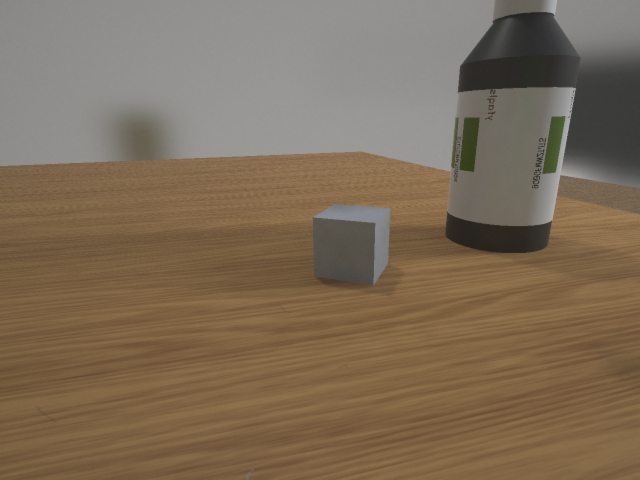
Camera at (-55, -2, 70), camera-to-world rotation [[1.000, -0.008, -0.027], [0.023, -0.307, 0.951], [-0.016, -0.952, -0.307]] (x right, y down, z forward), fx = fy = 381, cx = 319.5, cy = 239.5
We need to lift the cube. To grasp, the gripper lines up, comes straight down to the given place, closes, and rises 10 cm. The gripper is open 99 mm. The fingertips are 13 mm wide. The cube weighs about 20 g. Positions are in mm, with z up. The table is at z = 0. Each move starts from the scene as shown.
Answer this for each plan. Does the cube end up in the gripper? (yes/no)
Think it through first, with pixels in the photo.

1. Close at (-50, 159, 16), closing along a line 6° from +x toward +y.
Open fingertips: (229, 250) and (450, 240)
Their height above the table: 16 mm
Way in: clear.
The fingers overlap it by 13 mm from their tips.
Width at the pads: 33 mm
Once gripped, the pads press on it about 15° from head-on.
Weight: about 20 g
Center of mass: (352, 241), 9 mm horizontally from the middle of where it's gripped
The pads can hold that.
Answer: yes

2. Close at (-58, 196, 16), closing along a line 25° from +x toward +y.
Open fingertips: (232, 235) and (401, 212)
Their height above the table: 16 mm
Way in: clear.
Between the pads: nothing. They close 4 mm to the side of it.
Answer: no

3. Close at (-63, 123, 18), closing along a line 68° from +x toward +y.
Open fingertips: (220, 344) and (353, 233)
Their height above the table: 18 mm
Way in: a finger hits the cube at (339, 212).
Answer: no
